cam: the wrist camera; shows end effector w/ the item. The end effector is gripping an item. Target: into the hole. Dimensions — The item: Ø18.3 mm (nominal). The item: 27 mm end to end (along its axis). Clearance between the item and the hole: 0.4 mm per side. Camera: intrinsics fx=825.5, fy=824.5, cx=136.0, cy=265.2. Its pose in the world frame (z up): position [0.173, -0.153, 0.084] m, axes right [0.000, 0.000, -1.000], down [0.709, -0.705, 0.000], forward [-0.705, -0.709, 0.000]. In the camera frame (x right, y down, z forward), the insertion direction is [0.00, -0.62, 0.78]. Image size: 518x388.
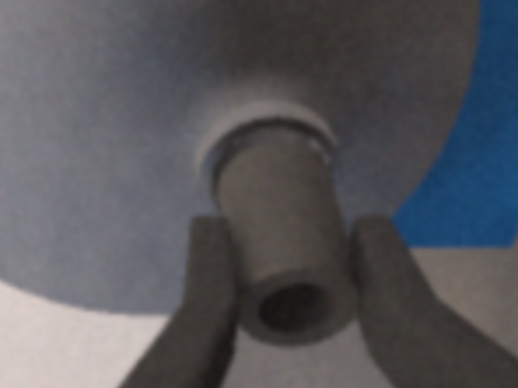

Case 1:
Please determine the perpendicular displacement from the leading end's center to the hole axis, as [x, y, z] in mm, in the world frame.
[0.2, -1.7, 0.1]

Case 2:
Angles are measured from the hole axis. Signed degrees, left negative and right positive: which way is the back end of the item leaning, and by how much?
-2°

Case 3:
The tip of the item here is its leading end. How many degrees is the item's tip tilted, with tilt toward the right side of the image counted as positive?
2°

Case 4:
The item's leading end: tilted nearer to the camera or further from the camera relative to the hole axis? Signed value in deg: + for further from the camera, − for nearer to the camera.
-8

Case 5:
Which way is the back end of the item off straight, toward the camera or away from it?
Away from the camera, by 8°.

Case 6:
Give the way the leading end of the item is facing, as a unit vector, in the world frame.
[-1.00, 0.02, 0.00]

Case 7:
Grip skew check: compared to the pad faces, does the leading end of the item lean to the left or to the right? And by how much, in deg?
0°

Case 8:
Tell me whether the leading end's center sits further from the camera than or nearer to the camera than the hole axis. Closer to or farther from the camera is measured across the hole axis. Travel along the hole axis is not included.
Nearer

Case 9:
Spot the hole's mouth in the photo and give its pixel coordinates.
(269, 181)

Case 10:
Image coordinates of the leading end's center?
(274, 185)

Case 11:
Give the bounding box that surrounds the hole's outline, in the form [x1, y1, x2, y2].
[213, 132, 326, 226]

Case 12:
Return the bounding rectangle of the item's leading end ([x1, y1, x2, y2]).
[218, 141, 331, 225]

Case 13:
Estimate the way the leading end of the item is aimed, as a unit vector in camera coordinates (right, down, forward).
[0.00, -0.72, 0.69]

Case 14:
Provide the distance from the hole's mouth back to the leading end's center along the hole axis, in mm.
3.9 mm

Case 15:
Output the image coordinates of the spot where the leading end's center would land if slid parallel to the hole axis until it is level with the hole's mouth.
(271, 172)

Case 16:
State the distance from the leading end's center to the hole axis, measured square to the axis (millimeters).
1.7 mm
